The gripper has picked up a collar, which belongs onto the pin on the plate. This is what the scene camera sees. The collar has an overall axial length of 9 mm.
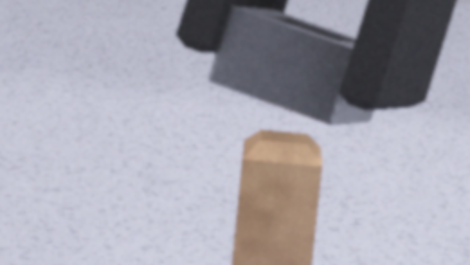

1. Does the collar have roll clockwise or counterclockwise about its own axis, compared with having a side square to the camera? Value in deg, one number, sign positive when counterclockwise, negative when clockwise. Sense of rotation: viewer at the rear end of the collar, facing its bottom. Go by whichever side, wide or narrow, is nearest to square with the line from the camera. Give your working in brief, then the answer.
Across its bottom, its midline runs from [229, 80] to [352, 124]
Square to the camera, that would run from [224, 81] to [355, 123]
So it's rolled about 17° clockwise
Answer: -17
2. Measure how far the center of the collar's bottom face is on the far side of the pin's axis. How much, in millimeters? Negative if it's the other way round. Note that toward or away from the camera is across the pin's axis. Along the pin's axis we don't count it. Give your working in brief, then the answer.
Bottom at [290, 102], pin at [284, 136]
Gap along the axis ≈ 3.5 mm
Pushed straight on, it lands at [287, 130]
Its miss has a component of 6.6 px away from the camera
Scale that way ≈ 1.9 px/mm
Offset = 6.6 / 1.9 = 3.5 mm
Answer: 3.5
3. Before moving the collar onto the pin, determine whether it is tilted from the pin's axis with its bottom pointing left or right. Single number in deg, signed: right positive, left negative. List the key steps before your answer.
Bottom at [290, 102]
10 mm back along its center line: [314, 24]
If it were straight, that would be at [298, 22]
The difference has a component of 16.5 px right
At about 8.13 px/mm, that's 16.5 / 8.13 = 2.0 mm
Its rear end leans asin(2.0 / 10) = 12° that way, so its bottom points left
Answer: -12
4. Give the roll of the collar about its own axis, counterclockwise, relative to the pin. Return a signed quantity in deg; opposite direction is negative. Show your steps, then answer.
Across its bottom, its midline runs from [229, 80] to [352, 124]
Matched to the pin, that would run from [224, 82] to [355, 122]
So it's rolled about 20° clockwise
Answer: -20
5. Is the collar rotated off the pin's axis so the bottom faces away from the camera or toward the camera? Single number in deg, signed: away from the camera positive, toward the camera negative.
-6
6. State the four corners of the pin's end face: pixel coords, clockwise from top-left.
[261, 129], [307, 133], [307, 144], [260, 140]
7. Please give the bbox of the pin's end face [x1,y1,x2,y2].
[260, 129, 307, 144]
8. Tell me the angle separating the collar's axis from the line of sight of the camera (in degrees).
83°
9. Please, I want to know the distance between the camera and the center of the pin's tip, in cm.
24.1 cm
